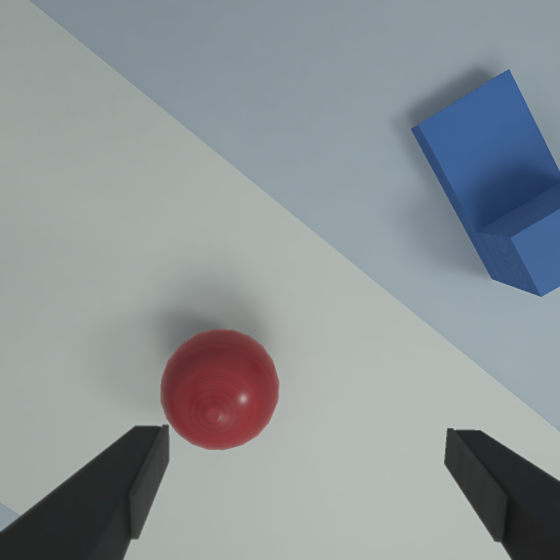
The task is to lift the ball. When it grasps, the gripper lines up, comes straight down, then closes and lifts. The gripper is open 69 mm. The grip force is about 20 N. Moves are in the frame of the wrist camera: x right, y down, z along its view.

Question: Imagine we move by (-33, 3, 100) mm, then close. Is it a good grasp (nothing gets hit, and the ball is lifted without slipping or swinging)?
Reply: Yes

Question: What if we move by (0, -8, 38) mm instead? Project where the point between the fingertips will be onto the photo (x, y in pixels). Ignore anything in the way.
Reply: (301, 379)

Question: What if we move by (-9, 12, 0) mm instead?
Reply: (270, 491)

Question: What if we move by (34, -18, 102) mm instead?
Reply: (367, 329)

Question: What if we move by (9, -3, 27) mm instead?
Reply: (331, 404)

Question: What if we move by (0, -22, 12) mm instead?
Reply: (305, 348)

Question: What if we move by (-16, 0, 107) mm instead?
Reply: (262, 365)

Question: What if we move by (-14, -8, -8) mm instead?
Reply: (252, 421)

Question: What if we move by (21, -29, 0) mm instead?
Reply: (392, 327)
